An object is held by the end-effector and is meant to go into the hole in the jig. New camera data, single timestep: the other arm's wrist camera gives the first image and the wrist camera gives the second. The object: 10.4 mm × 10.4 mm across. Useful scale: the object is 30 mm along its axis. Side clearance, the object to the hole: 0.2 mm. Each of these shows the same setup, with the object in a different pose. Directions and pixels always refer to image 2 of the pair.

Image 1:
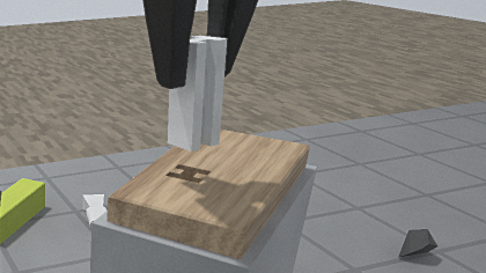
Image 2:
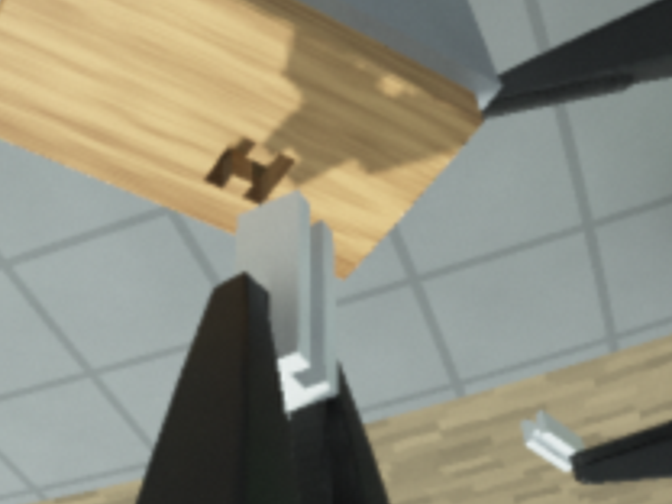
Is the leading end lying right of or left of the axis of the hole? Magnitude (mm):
5.1 mm right
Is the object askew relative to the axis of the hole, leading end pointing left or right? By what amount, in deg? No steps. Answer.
3° right
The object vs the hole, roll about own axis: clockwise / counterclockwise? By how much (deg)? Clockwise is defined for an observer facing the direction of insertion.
27° clockwise
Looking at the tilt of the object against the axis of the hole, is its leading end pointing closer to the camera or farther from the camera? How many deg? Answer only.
3° closer
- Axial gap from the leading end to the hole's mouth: 11.7 mm

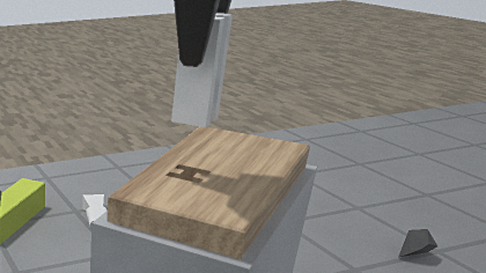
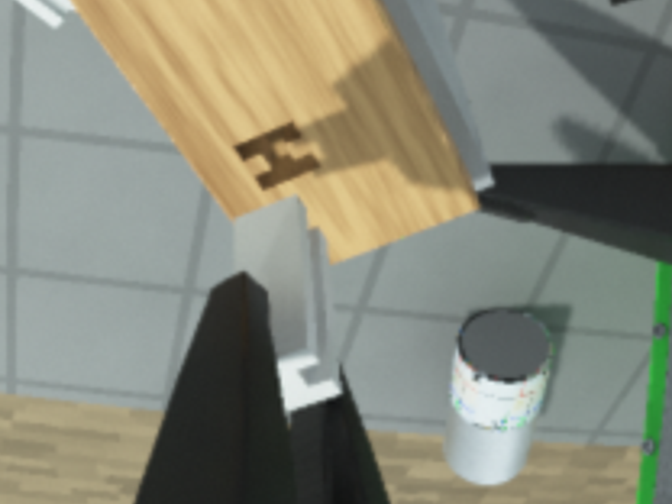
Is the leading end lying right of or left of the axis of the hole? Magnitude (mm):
0.1 mm left
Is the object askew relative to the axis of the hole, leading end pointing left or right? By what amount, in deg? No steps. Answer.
0°
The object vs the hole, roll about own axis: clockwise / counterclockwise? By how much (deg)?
0°
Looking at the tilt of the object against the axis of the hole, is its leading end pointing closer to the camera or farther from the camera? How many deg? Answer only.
1° farther
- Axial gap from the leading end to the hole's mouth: 17.3 mm

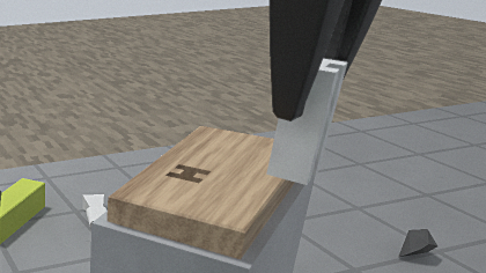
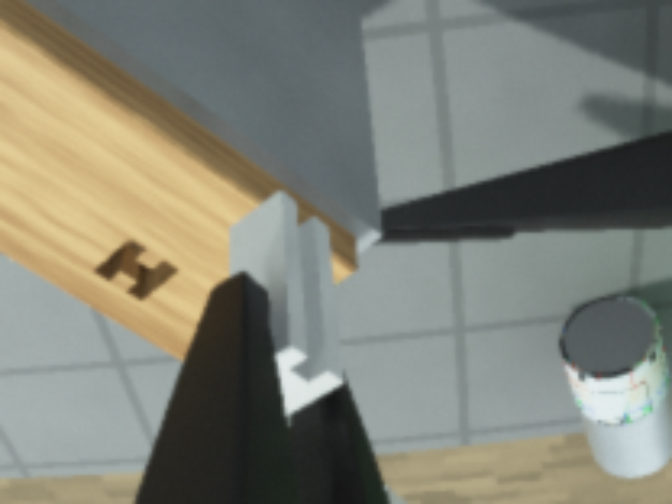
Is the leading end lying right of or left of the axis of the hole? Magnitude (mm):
22.0 mm right
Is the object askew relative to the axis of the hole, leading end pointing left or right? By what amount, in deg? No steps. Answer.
3° left
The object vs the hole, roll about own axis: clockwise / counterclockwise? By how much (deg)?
4° clockwise
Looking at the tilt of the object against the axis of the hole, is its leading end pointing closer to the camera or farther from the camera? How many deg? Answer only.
0°
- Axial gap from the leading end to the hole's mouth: 9.2 mm

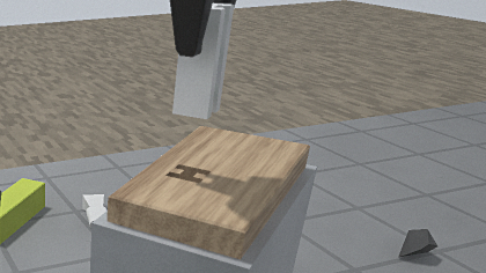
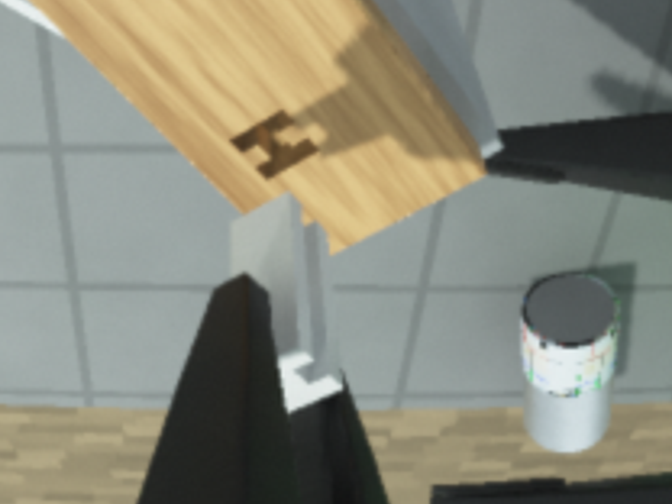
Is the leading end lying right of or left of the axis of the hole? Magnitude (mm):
0.0 mm
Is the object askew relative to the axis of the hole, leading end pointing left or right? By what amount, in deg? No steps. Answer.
0°
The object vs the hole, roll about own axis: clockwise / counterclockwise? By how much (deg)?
0°
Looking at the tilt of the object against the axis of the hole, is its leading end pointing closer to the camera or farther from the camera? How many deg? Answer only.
0°
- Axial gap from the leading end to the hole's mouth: 19.8 mm

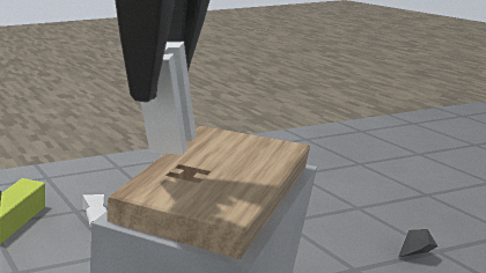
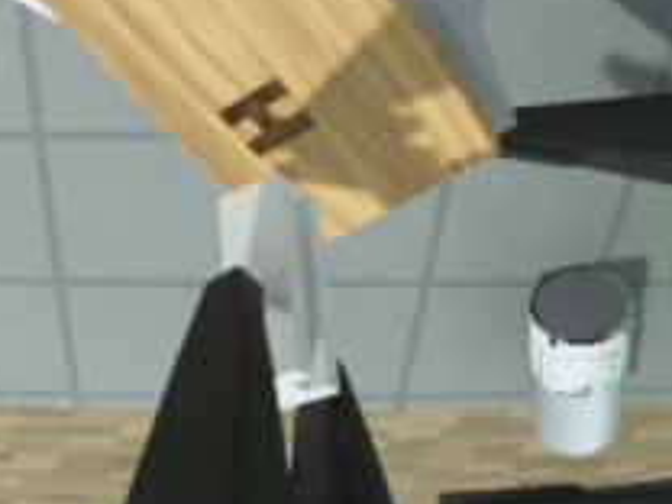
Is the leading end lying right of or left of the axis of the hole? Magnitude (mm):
0.4 mm left
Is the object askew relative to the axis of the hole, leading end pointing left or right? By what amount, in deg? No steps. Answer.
2° left
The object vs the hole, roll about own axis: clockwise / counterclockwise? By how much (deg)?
0°
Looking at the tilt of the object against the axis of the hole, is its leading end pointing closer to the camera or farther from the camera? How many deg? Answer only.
17° closer
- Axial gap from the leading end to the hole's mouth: 10.7 mm

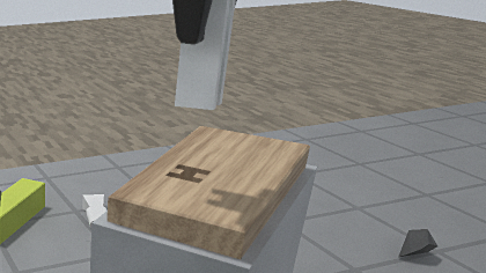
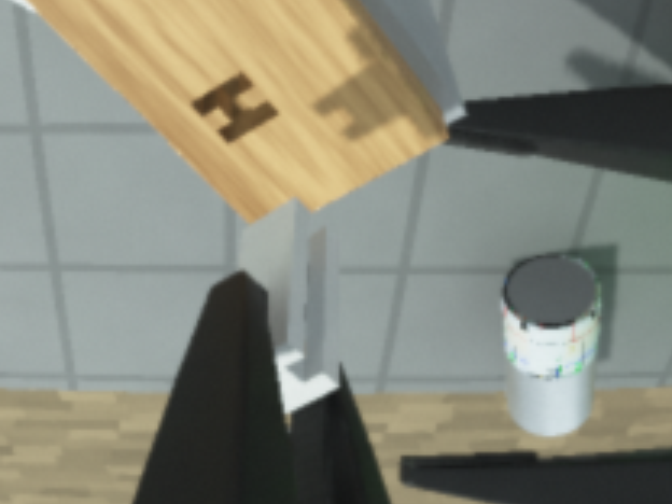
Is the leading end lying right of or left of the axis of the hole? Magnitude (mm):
8.0 mm right
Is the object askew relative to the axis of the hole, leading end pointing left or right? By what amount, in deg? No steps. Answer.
5° right
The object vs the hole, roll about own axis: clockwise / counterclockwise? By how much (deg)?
6° counterclockwise
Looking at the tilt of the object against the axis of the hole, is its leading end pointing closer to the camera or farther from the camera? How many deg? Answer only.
3° farther
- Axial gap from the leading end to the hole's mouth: 24.9 mm
